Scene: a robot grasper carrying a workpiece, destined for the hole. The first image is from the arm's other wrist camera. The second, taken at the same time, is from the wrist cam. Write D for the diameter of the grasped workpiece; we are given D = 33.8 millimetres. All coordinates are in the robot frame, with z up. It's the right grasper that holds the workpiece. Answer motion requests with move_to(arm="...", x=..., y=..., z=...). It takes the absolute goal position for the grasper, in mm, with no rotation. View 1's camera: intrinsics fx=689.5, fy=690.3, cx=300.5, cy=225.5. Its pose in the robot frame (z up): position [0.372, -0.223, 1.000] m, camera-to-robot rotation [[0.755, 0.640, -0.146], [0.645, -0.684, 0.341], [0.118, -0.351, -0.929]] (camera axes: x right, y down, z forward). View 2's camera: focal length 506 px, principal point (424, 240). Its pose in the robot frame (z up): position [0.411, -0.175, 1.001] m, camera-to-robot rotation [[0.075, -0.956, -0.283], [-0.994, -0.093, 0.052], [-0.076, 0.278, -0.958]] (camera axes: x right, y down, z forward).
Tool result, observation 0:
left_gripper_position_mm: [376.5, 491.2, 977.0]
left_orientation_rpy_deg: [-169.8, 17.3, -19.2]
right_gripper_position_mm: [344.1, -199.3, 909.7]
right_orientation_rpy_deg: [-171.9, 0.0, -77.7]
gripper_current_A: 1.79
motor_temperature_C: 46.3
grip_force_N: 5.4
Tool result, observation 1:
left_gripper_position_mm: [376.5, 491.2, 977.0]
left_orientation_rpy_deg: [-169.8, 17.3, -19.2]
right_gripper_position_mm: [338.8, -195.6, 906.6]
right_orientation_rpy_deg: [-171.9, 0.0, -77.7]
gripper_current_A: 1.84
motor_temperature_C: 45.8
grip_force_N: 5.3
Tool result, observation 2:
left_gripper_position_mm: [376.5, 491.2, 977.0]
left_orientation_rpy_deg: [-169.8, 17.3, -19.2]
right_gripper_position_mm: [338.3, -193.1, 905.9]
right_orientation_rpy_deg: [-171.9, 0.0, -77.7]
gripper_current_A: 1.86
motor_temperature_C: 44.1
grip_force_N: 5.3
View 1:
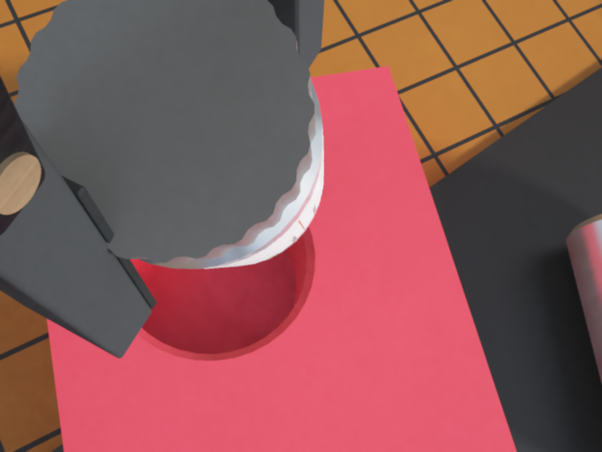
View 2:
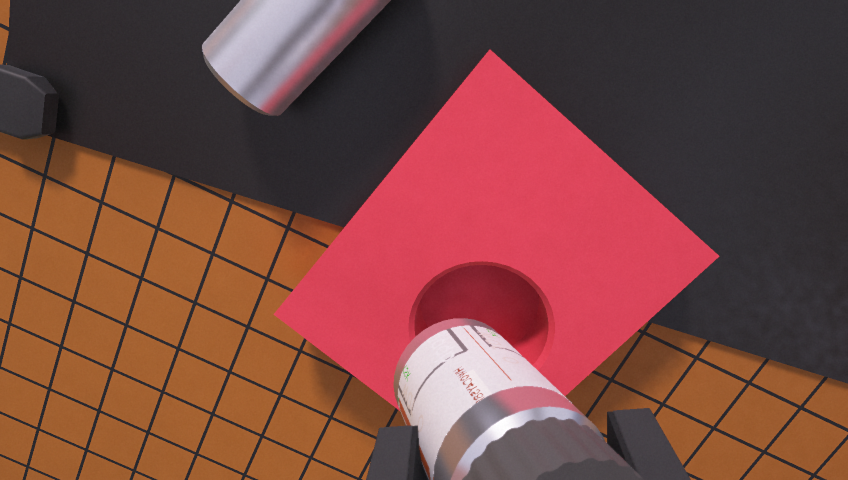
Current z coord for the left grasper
977.0 mm
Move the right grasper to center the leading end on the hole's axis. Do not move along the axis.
move_to(arm="right", x=339.7, y=-201.7, z=905.9)
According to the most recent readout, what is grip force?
5.3 N
